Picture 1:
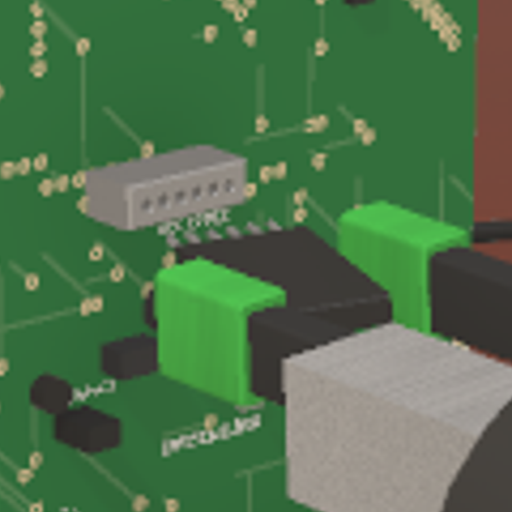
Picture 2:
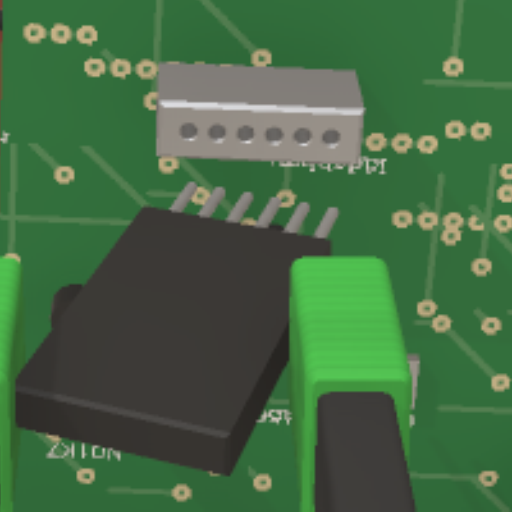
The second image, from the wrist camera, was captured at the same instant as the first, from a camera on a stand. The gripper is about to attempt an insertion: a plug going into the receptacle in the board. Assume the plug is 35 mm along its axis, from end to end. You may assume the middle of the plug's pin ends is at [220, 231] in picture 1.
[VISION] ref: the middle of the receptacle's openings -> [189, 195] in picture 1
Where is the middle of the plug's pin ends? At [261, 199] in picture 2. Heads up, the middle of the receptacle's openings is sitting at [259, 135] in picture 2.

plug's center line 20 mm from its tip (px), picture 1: [279, 281]
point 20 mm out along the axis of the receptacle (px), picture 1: [298, 234]
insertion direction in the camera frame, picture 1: [-0.67, -0.27, 0.69]
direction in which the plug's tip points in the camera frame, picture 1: [-0.37, -0.34, 0.86]
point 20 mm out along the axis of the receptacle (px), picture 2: [273, 256]
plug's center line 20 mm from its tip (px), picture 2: [186, 320]
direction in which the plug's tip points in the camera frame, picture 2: [0.34, -0.29, 0.89]
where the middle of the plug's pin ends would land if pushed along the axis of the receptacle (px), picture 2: [258, 166]
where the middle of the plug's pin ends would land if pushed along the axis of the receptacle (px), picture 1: [189, 220]
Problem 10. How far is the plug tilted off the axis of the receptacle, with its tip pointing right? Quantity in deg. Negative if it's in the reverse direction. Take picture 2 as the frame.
19.7
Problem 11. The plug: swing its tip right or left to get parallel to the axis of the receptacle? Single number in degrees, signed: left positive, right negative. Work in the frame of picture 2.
19.7
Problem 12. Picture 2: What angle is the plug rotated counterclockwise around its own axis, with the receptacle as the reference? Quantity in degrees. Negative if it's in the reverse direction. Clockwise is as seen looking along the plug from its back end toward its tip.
2.7
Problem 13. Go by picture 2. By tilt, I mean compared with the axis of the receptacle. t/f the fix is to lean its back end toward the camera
false
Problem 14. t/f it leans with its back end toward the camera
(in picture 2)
true
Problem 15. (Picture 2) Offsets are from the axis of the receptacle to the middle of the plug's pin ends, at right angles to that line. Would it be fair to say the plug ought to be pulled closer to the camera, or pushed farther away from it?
pulled
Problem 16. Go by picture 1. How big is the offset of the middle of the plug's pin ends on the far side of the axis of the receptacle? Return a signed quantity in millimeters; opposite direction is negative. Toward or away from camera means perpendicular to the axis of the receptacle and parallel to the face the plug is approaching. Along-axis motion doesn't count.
1.4
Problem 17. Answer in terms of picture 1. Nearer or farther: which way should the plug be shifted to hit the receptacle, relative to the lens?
Nearer
